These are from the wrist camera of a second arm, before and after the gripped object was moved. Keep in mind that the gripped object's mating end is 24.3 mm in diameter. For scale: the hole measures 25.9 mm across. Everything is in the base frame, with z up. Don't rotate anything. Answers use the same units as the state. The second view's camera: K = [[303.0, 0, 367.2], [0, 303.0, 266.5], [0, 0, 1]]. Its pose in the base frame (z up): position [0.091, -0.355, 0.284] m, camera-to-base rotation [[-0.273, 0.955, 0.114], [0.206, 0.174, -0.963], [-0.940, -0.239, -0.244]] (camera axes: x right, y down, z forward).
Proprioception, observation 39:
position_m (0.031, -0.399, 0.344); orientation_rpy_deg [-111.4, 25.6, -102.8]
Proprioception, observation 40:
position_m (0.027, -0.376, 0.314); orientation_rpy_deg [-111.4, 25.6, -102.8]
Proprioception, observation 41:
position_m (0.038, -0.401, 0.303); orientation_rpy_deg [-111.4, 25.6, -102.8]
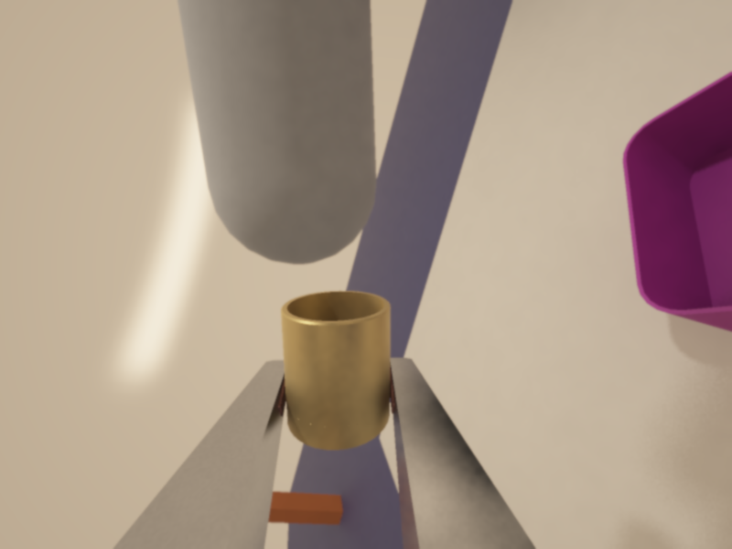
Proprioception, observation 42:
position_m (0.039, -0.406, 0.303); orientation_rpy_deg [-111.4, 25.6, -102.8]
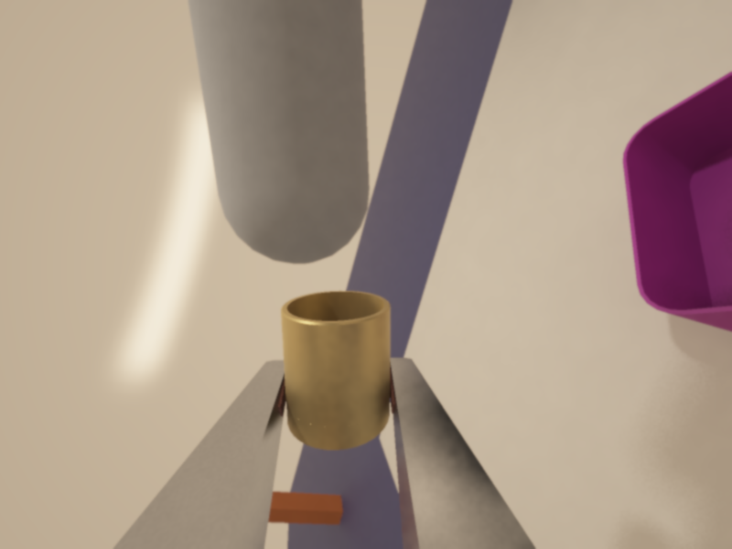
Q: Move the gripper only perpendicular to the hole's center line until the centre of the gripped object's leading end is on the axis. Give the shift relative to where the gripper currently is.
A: (-0.002, -0.024, -0.008)
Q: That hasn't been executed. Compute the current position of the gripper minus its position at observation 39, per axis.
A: (0.008, -0.007, -0.041)
